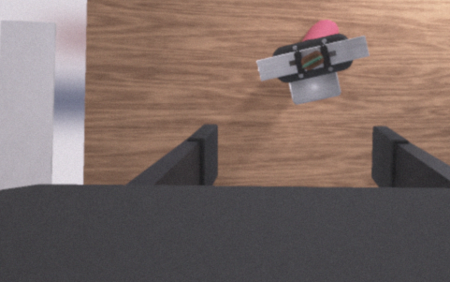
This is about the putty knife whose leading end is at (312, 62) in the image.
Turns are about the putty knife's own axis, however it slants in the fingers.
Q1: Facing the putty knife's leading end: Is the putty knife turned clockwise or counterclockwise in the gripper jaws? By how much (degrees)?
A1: 15 degrees counterclockwise
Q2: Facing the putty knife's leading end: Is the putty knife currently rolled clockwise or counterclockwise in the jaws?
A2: counterclockwise
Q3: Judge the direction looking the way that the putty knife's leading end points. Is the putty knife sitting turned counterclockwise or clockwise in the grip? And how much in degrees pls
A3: 15 degrees clockwise
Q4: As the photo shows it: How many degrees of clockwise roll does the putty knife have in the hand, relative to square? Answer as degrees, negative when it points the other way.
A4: -15
